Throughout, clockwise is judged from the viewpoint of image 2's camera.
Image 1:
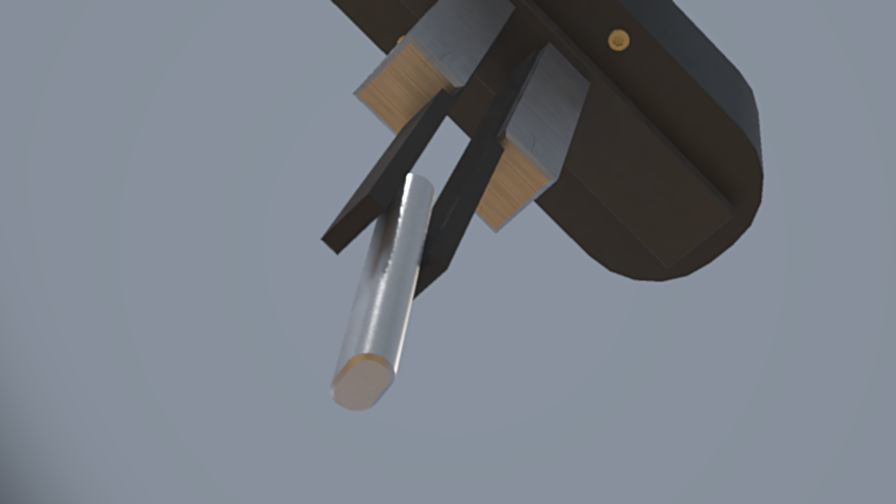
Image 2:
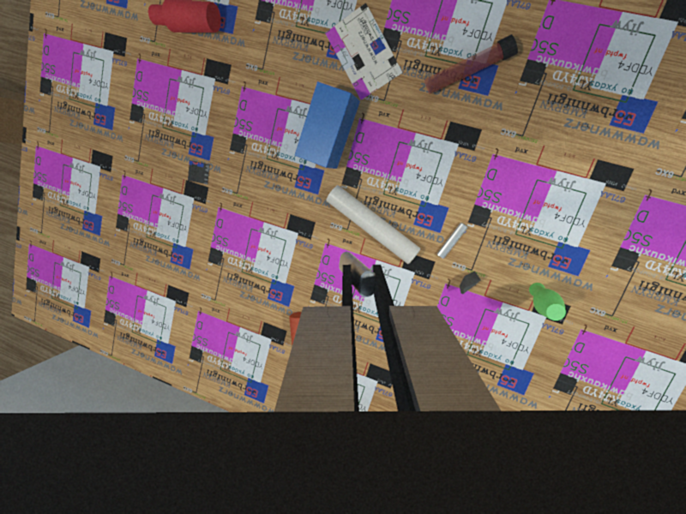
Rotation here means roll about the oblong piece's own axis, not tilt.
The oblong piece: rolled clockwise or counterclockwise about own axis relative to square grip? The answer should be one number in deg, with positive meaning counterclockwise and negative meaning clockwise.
-9
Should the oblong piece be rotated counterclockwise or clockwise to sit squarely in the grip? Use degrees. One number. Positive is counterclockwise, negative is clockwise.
9
